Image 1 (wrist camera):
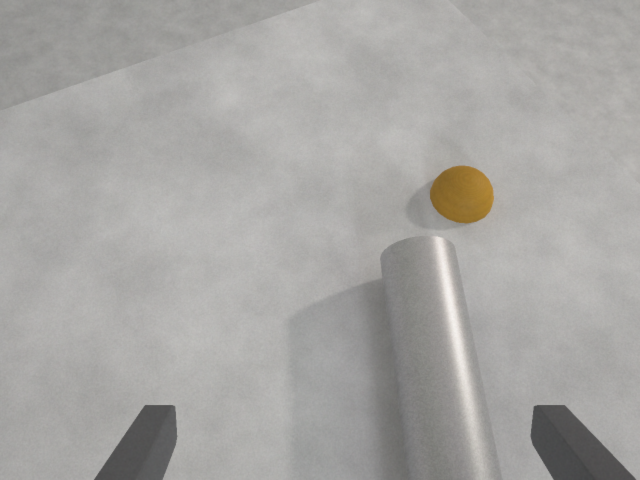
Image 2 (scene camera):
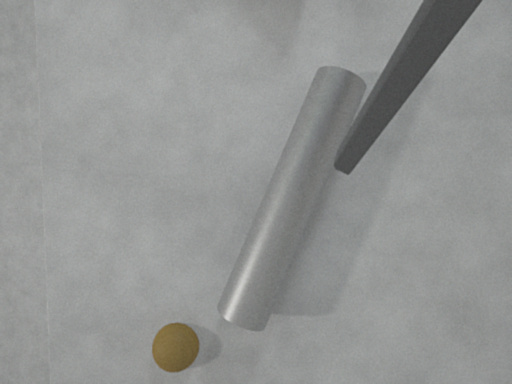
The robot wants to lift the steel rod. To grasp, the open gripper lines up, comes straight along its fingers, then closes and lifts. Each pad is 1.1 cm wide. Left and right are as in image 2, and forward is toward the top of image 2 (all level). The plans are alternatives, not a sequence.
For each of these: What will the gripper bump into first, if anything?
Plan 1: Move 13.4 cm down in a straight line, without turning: The steel rod
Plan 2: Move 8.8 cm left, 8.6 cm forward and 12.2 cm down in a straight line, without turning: The steel rod
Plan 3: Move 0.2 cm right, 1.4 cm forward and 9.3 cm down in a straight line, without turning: The steel rod
